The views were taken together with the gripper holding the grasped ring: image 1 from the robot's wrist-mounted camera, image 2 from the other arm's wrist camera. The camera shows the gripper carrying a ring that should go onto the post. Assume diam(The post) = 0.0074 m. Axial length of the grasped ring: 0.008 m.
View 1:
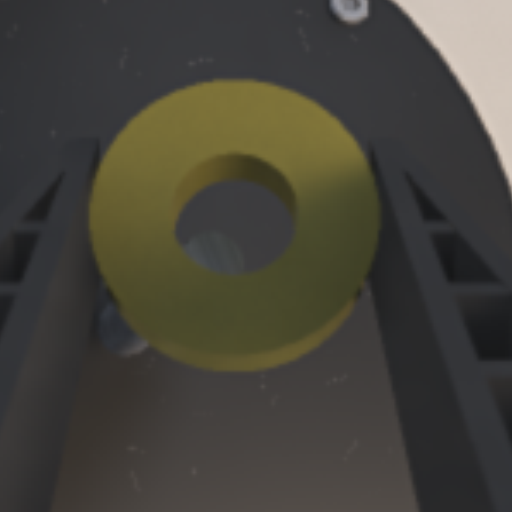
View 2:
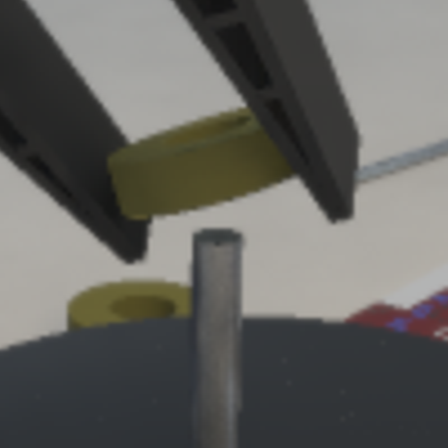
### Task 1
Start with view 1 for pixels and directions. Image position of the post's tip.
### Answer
(213, 263)
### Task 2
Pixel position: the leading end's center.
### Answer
(234, 237)
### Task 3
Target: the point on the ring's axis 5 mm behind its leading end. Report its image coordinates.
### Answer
(234, 222)
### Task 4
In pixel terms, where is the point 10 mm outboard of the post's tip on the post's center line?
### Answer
(242, 242)
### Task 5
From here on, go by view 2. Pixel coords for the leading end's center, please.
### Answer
(221, 185)
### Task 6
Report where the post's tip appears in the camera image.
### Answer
(217, 236)
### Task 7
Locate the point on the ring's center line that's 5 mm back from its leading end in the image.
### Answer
(212, 152)
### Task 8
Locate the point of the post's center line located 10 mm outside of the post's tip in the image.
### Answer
(219, 170)
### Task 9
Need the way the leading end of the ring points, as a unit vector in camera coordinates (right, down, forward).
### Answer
[0.29, 0.93, 0.23]
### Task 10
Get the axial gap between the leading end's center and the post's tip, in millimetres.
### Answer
7.3
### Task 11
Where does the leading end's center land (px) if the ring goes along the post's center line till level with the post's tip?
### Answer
(220, 233)
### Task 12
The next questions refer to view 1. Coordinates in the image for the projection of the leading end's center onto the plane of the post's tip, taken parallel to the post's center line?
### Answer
(213, 252)
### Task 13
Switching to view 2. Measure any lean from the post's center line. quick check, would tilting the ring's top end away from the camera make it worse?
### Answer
yes
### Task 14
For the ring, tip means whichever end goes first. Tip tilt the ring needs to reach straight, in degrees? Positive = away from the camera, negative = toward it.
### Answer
+9°
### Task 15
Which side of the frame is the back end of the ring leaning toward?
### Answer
Left
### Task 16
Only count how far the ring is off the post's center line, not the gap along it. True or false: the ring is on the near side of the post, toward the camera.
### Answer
False
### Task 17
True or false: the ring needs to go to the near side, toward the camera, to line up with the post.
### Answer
True
